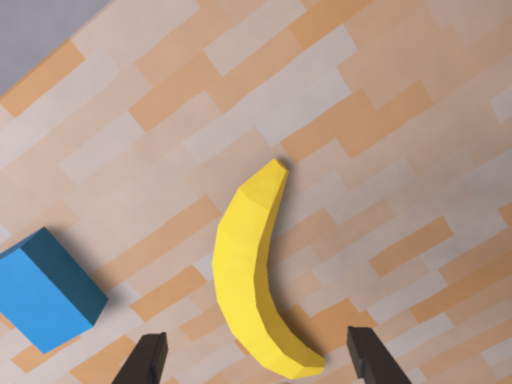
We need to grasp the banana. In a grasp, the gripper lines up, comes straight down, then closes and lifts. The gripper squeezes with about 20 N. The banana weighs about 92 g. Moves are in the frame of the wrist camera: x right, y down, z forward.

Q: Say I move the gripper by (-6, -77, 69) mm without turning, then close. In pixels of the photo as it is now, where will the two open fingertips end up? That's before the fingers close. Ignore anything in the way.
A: (184, 158) and (308, 154)

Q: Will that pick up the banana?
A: No.
